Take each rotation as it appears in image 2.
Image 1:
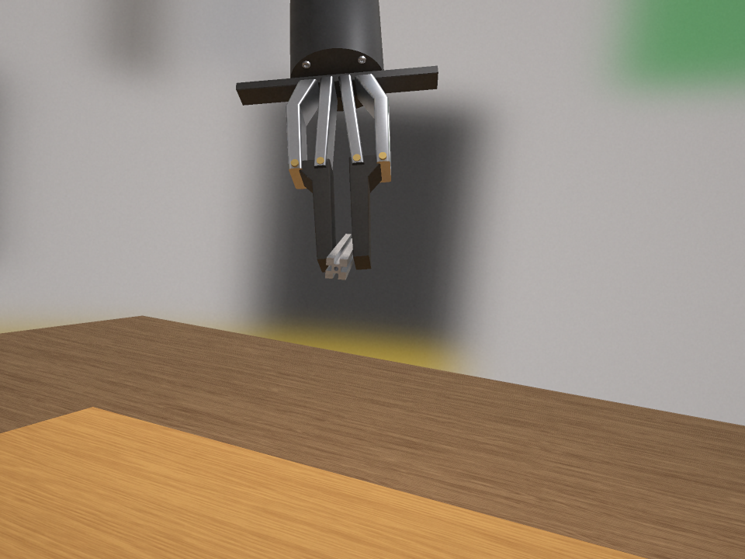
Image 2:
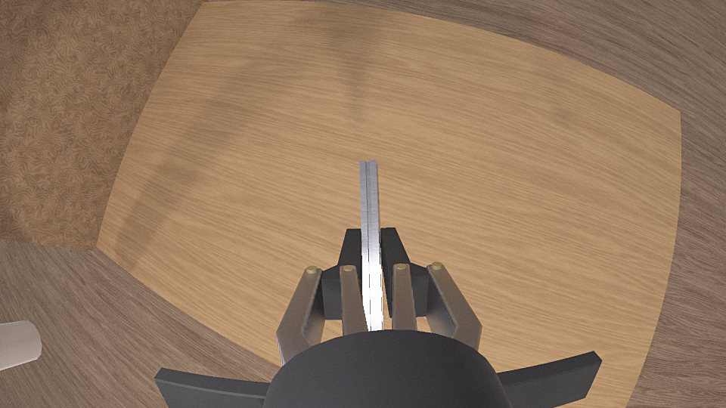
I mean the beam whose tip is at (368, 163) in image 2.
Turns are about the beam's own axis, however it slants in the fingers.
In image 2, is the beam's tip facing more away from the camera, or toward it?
away
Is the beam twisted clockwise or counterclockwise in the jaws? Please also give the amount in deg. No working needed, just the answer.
counterclockwise, 10 degrees
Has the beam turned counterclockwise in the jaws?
yes
